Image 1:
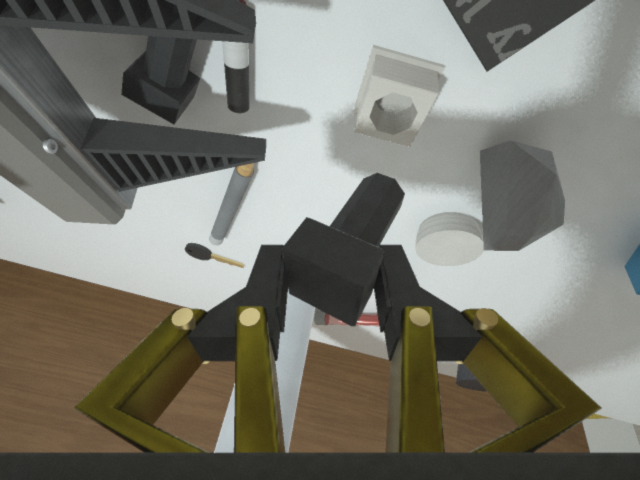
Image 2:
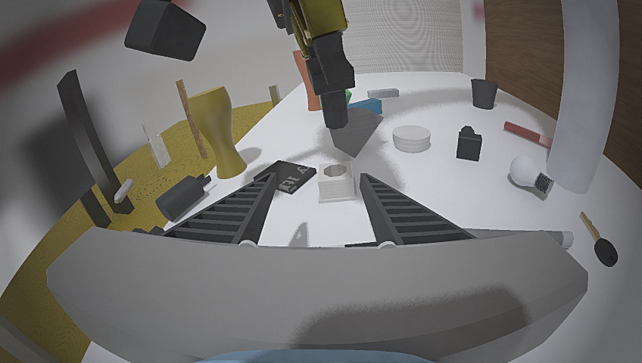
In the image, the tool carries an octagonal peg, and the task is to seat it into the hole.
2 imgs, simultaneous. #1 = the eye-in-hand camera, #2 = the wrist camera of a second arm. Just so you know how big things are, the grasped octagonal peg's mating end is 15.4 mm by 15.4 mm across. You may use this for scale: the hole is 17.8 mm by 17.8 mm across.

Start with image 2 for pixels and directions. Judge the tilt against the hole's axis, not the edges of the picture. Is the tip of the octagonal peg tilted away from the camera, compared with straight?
Yes
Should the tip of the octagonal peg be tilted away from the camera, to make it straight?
No
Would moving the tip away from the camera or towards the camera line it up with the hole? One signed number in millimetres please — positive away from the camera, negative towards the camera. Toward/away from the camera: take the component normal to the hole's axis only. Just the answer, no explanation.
0.2
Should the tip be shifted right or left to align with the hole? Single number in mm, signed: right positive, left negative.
-5.5
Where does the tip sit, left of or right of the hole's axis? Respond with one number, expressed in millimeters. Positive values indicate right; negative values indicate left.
5.5
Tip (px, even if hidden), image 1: [382, 191]
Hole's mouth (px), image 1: [393, 114]
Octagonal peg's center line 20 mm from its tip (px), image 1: [358, 229]
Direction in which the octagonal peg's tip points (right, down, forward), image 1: [0.49, -0.69, 0.53]
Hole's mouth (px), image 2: [335, 170]
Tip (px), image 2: [336, 122]
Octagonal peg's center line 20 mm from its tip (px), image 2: [333, 98]
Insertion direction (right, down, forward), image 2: [0.15, 0.83, 0.54]
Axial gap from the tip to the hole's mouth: 38.1 mm
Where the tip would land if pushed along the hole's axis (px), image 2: [342, 169]
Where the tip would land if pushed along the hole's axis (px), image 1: [388, 126]
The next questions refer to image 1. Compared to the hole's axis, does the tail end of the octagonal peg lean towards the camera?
Yes
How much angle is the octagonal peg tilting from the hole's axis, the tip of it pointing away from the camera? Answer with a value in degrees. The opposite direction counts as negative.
5
